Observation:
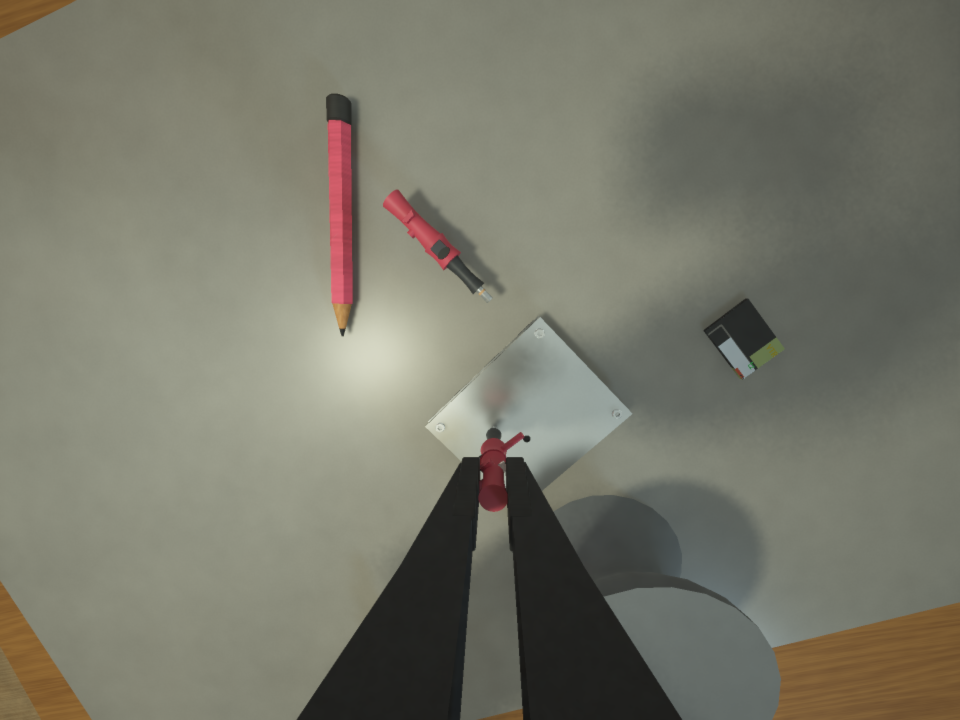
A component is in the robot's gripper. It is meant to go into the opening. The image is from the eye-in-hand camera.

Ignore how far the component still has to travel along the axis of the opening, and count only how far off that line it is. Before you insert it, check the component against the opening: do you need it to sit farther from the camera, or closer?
Farther
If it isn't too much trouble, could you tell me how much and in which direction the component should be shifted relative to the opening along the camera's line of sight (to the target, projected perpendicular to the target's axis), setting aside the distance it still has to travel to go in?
7.5 mm away from the camera
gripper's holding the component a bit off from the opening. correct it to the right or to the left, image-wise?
to the right
